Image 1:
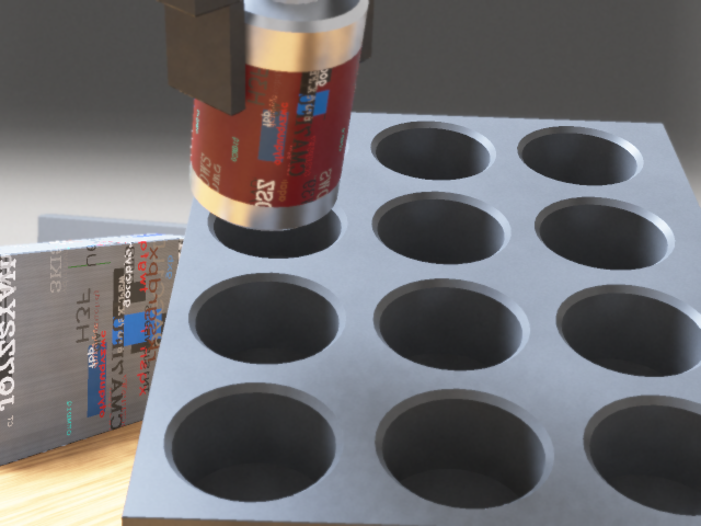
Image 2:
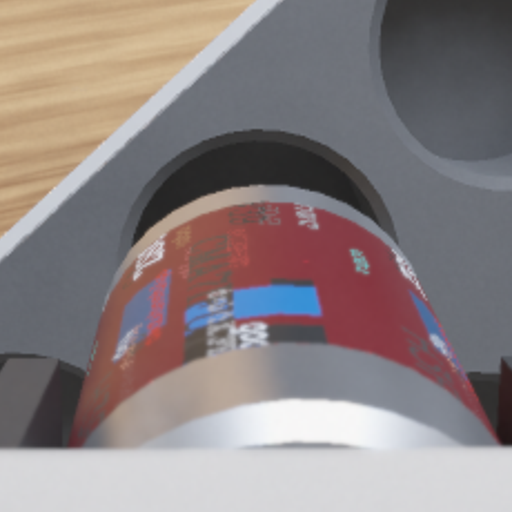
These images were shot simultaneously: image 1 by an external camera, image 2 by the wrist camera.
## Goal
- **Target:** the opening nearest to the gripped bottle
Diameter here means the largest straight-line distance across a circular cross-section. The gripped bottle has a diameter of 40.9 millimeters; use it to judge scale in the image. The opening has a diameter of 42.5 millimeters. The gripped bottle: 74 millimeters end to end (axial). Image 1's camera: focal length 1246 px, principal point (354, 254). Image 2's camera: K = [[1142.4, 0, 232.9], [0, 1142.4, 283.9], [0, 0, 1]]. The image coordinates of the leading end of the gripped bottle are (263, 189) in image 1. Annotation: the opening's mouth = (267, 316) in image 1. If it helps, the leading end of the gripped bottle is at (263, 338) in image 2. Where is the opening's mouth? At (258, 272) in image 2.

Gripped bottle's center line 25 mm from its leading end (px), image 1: (272, 112)
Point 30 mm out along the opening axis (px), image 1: (267, 229)
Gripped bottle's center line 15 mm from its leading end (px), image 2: (269, 389)
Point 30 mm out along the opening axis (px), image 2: (268, 315)
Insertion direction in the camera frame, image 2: [-0.02, -0.21, 0.98]
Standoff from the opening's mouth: 43.3 mm
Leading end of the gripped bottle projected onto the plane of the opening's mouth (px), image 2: (250, 271)
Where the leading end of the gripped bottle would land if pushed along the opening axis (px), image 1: (263, 317)
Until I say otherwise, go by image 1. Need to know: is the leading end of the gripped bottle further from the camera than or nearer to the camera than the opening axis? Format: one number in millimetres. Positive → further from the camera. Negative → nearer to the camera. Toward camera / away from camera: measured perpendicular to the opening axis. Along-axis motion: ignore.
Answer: -0.8
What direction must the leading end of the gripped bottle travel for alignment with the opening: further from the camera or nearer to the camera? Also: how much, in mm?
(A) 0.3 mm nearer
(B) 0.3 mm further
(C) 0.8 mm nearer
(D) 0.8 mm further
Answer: D
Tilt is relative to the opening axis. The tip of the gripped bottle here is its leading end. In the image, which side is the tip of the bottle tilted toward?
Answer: Left
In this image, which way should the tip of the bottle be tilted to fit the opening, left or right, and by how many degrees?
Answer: Right, 5.3 degrees
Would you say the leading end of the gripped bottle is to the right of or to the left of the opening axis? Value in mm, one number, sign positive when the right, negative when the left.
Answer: -1.1
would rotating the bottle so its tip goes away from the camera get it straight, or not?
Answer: no
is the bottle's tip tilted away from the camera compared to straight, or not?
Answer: yes
